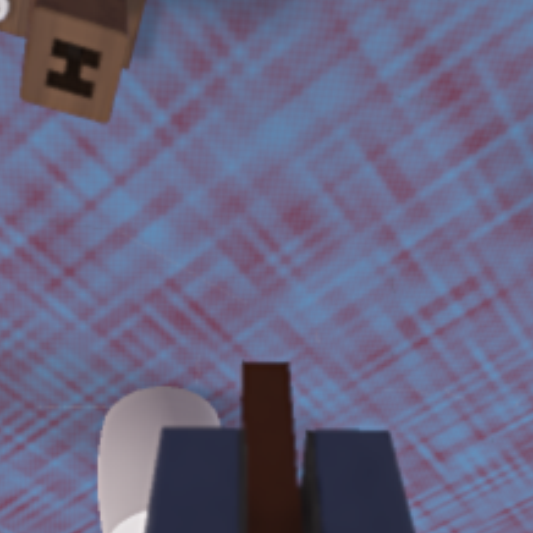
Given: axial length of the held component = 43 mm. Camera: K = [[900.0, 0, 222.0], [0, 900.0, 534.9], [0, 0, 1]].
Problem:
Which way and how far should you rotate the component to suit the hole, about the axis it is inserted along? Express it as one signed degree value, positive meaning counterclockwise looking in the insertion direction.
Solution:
-18°

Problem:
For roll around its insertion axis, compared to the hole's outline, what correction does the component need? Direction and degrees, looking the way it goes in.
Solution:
Clockwise 18°

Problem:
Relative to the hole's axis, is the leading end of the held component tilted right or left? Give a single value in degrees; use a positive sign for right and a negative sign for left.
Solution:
5

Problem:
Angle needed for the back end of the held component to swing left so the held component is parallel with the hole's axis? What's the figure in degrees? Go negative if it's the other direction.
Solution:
-5

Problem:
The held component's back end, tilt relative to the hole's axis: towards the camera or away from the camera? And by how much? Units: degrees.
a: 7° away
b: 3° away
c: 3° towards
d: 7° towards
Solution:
c

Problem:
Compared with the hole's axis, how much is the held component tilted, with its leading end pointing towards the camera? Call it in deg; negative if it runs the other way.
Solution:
-3
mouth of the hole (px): (73, 69)
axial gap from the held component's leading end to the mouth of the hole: 43.3 mm
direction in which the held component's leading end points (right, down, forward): [0.00, -0.75, 0.66]

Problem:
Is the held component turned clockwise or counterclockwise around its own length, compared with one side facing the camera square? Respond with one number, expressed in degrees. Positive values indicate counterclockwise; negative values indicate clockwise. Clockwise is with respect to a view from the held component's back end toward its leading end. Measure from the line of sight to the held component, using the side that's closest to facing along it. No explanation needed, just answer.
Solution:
-5
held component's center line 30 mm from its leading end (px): (270, 520)
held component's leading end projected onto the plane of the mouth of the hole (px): (237, 225)

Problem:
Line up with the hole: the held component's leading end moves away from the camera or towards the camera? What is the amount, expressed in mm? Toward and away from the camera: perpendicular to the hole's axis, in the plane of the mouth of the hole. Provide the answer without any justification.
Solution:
towards, 30.5 mm

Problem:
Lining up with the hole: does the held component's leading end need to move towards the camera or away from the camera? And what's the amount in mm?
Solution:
towards, 30.5 mm
